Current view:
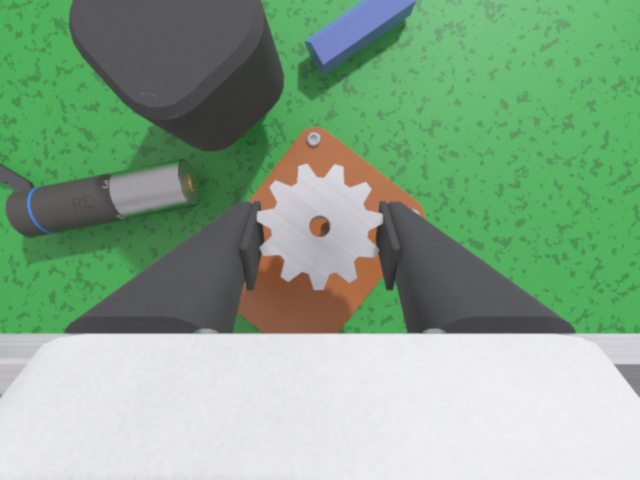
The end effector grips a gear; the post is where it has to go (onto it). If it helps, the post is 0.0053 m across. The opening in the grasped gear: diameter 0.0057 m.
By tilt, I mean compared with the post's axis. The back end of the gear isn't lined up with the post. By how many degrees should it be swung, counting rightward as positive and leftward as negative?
-2°
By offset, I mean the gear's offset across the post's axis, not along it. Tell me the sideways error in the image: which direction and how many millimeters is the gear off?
Left, 2.5 mm
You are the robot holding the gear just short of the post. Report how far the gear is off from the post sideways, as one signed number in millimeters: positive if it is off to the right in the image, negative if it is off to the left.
-2.5 mm
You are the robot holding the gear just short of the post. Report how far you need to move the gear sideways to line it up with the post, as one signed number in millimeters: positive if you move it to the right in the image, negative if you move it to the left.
+2.5 mm
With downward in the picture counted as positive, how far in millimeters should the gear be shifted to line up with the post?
+0.6 mm
